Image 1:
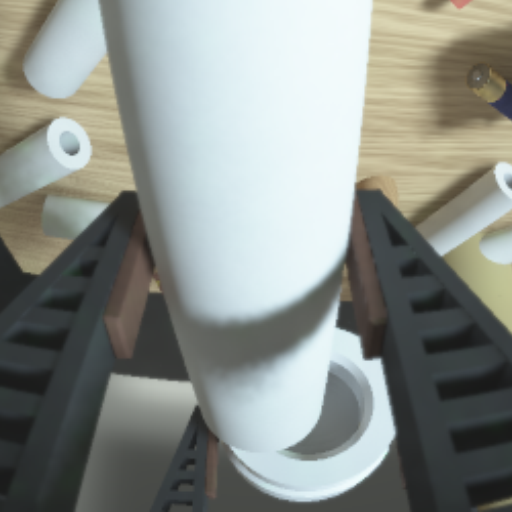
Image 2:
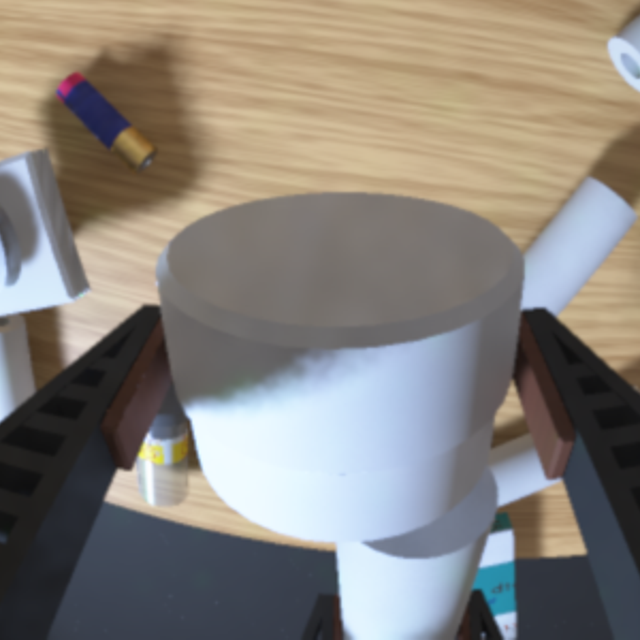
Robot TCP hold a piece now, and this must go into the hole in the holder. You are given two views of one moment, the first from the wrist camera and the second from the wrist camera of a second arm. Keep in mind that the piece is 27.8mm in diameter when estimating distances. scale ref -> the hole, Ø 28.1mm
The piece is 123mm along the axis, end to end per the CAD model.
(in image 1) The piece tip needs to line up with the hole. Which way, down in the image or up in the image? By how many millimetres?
2.3 mm up

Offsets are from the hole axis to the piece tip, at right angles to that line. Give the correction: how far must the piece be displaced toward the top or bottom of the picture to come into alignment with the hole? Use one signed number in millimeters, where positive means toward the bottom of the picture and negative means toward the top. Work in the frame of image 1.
-2.3 mm

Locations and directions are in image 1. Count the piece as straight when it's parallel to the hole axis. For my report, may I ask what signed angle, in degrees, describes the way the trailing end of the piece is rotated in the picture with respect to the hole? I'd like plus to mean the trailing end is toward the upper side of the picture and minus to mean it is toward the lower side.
+7°
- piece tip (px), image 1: (261, 399)
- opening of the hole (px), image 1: (310, 402)
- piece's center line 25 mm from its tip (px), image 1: (257, 352)
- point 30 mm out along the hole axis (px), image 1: (317, 366)
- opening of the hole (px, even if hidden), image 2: (344, 431)
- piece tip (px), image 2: (416, 491)
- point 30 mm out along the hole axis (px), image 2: (347, 541)
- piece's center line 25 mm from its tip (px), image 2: (408, 558)
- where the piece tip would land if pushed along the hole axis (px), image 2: (419, 439)
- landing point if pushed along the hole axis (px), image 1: (262, 411)
